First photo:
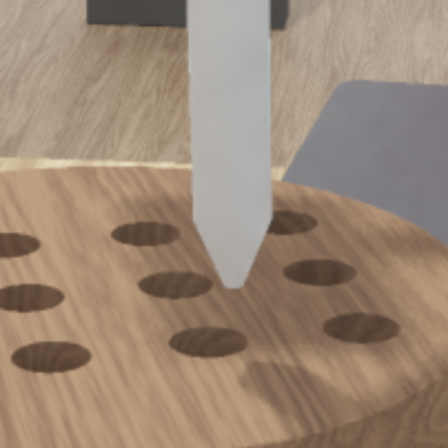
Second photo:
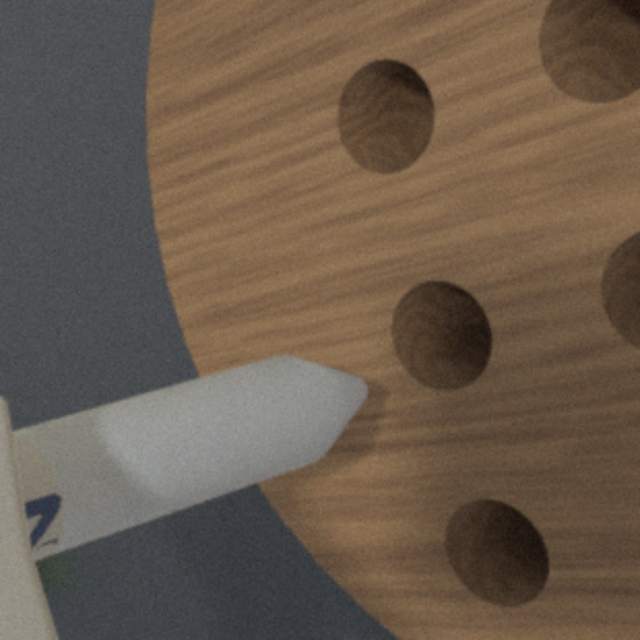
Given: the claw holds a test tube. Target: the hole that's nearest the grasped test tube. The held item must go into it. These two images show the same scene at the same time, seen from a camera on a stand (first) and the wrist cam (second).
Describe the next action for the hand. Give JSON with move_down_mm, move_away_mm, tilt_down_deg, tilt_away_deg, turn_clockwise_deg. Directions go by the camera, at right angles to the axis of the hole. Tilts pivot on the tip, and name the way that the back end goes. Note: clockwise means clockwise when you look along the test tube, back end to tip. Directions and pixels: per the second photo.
{"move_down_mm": -3.0, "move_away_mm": -4.4, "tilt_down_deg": 1, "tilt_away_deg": 1, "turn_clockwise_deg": 0}
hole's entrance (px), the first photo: [208, 342]
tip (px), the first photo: [233, 284]
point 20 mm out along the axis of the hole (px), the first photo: [207, 231]
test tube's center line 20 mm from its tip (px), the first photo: [231, 169]
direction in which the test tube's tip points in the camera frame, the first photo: [0.01, 0.87, 0.49]
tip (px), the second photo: [356, 389]
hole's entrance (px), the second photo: [440, 336]
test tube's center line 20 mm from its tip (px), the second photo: [240, 426]
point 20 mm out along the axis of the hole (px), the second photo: [329, 371]
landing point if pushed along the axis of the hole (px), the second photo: [418, 368]
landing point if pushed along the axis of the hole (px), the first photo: [233, 349]
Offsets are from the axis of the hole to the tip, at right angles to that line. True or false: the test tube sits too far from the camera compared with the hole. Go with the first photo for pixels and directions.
False
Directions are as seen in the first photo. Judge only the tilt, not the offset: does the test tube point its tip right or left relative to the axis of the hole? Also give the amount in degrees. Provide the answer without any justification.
0.8 deg right
